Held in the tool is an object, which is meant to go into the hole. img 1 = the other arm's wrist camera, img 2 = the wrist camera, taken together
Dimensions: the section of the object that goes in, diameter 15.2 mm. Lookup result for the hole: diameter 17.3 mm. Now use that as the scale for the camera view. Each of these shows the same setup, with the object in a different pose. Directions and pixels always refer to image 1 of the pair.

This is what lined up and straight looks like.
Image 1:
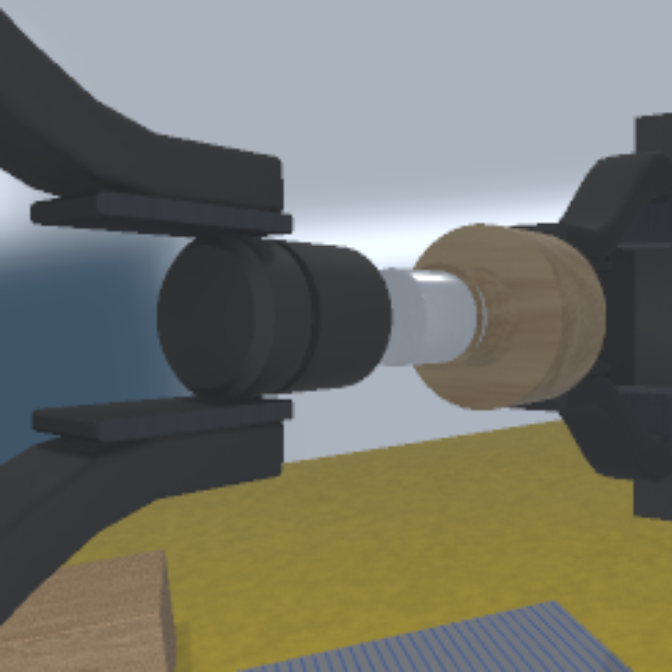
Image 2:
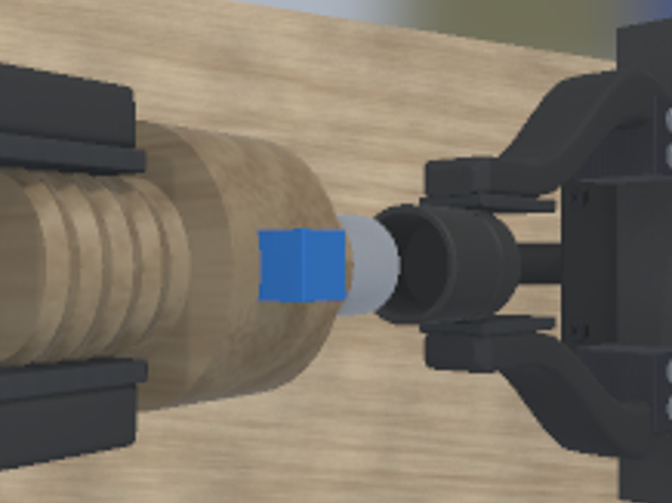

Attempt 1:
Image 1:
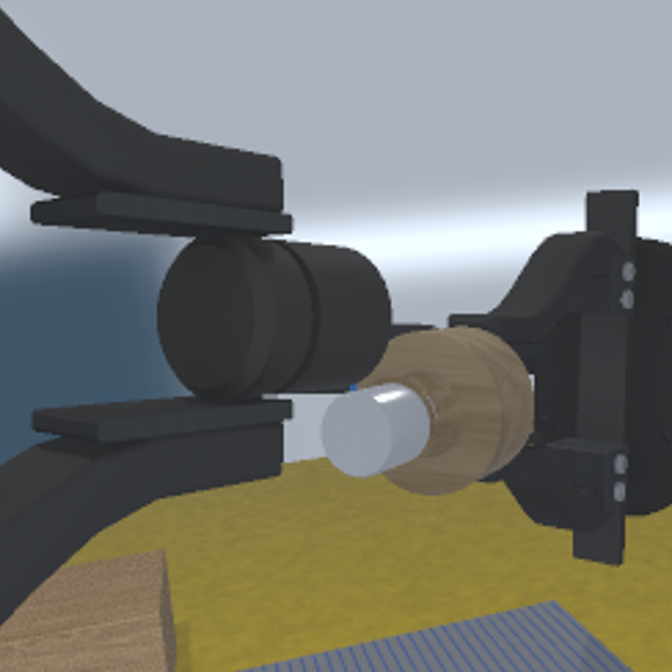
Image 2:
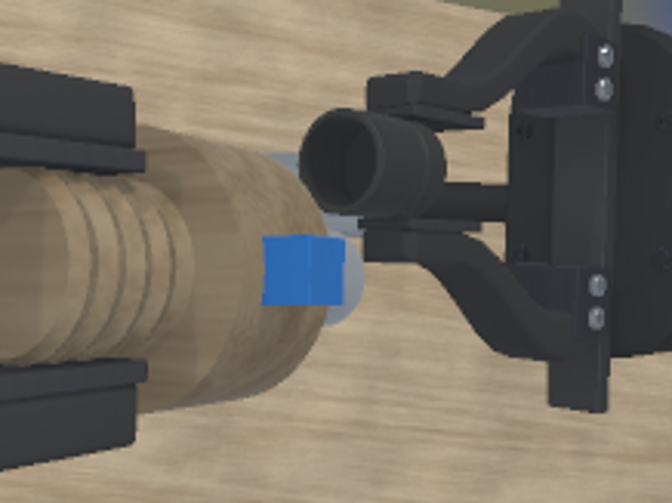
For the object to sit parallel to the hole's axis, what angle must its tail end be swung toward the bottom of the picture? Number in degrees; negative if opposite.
3
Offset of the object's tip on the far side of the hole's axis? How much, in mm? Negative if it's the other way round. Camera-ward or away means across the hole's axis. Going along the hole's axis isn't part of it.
18
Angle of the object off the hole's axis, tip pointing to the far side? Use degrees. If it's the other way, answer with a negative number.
-7
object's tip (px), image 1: (355, 435)
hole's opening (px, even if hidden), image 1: (337, 317)
